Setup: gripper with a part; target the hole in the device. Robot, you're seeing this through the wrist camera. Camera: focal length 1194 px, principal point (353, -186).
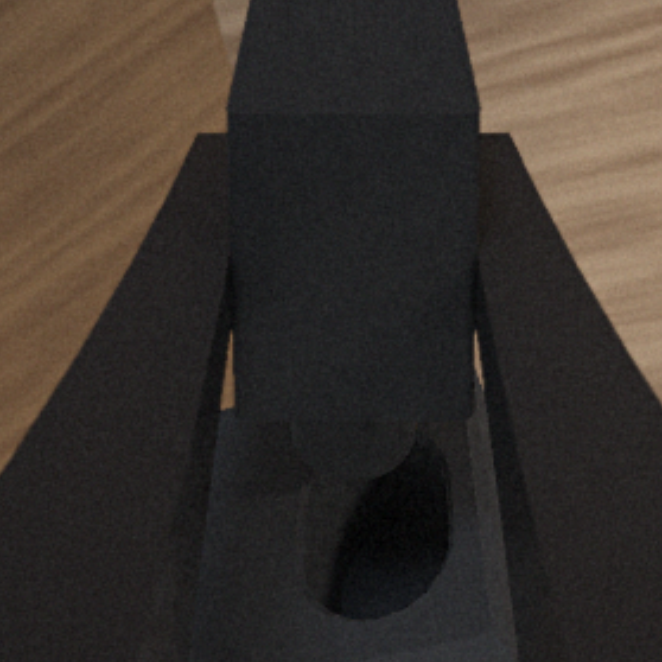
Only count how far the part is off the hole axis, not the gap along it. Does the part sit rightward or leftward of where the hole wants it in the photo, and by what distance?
Rightward, 2 mm
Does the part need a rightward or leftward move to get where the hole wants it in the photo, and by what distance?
Leftward, 2 mm
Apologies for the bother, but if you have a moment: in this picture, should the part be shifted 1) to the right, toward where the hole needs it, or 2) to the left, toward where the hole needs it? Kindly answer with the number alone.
2
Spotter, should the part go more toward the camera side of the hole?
Yes
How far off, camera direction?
6 mm too far from the camera.
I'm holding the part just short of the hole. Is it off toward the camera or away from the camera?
It's off away from the camera.
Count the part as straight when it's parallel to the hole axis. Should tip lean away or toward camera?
away
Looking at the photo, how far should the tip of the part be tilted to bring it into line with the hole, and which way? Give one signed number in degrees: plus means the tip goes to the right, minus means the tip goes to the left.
18°
